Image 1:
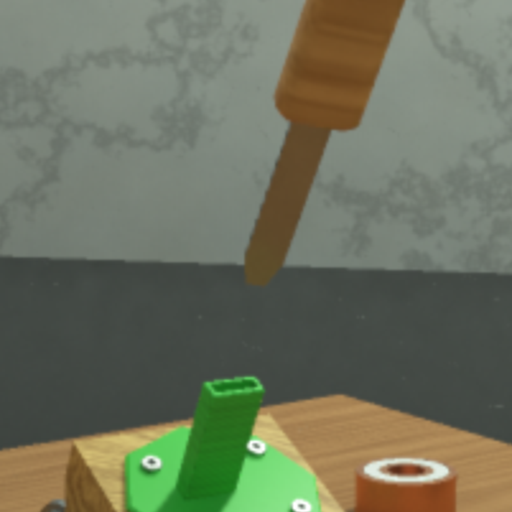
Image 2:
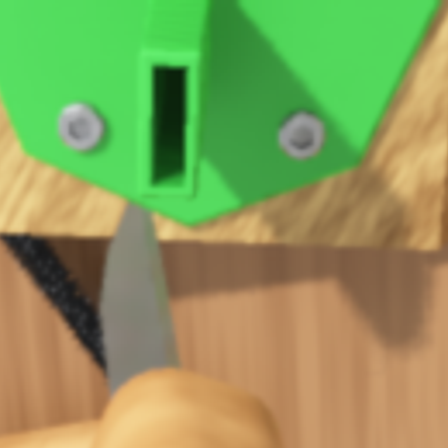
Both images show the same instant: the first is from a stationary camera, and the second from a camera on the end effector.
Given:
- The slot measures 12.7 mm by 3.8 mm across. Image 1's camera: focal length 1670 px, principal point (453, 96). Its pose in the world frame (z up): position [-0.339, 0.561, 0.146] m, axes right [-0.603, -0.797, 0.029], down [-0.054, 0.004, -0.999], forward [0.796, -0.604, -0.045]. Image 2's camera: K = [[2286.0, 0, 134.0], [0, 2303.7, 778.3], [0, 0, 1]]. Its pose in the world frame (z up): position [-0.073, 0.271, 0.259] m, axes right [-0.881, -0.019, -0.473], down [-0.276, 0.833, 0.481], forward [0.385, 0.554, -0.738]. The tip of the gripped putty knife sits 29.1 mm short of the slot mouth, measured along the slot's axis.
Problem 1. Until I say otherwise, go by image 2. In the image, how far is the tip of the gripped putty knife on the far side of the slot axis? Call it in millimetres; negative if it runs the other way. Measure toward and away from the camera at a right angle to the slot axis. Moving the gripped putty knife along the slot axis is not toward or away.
1
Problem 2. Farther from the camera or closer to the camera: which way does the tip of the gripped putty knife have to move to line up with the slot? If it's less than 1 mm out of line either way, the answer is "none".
none
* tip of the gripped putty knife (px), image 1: (255, 284)
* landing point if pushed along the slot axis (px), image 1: (228, 378)
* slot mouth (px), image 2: (168, 127)
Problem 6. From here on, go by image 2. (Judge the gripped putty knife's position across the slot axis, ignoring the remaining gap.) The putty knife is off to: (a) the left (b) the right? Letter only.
a
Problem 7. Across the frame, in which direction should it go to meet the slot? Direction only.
right
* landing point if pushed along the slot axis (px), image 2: (139, 127)
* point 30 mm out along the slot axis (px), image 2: (152, 230)
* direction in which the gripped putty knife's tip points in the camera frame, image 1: [-0.33, 0.82, 0.47]
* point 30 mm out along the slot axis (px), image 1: (261, 287)
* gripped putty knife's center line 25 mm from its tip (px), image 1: (282, 206)
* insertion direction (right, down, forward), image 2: [0.06, -0.55, 0.83]
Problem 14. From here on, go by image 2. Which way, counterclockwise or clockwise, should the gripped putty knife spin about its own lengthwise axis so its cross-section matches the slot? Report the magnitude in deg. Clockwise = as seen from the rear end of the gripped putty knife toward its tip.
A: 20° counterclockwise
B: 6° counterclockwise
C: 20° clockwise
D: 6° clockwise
A
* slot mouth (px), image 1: (234, 385)
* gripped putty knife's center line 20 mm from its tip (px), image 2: (134, 314)
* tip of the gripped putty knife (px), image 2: (120, 227)
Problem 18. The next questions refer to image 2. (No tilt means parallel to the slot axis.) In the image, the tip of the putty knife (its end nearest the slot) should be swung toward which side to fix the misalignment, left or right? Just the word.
right
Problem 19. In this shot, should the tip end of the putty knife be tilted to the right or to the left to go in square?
It should be tilted to the right.
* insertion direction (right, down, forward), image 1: [-0.28, 0.88, 0.37]
